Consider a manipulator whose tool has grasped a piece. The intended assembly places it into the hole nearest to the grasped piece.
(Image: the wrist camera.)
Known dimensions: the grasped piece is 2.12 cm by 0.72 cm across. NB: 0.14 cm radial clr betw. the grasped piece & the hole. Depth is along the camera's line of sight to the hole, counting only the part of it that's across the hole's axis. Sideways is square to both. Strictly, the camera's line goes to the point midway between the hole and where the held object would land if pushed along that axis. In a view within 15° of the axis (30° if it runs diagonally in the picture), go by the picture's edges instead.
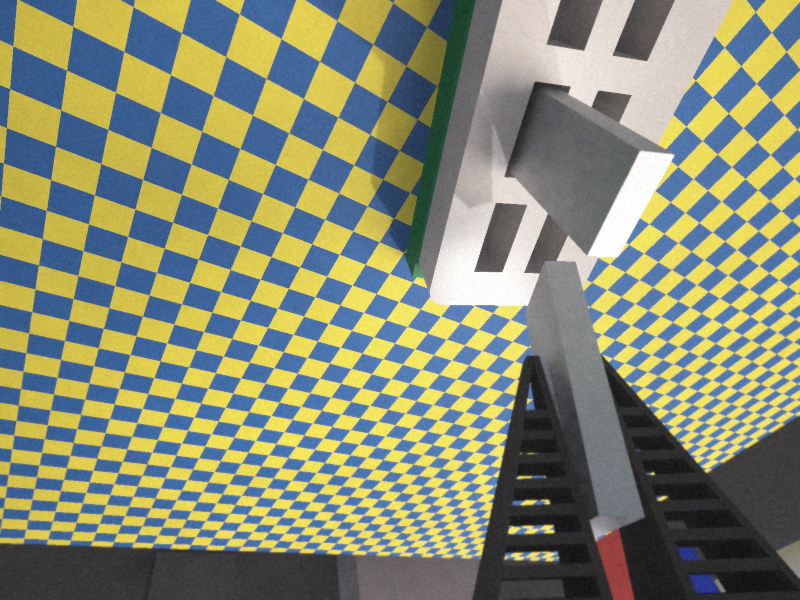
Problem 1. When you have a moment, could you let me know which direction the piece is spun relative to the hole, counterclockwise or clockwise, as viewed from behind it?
Counterclockwise

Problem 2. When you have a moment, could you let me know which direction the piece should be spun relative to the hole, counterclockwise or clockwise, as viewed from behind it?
Clockwise

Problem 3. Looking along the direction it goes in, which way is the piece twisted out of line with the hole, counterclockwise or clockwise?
It's twisted 11° counterclockwise out of line.

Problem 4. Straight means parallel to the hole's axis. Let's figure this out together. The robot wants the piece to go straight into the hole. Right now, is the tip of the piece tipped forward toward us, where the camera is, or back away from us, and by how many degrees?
Forward toward us, 4 degrees.

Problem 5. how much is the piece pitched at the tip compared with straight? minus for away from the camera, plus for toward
+4°

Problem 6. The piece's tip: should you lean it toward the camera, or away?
away

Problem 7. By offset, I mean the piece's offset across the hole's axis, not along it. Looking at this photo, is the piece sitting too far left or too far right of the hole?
It's sitting too far right.

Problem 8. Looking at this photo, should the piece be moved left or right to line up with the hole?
It should be moved left.

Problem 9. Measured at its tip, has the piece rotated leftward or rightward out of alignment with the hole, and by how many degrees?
Rightward, 18°

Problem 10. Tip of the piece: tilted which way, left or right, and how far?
18° to the right

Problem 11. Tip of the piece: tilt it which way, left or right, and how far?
18° to the left
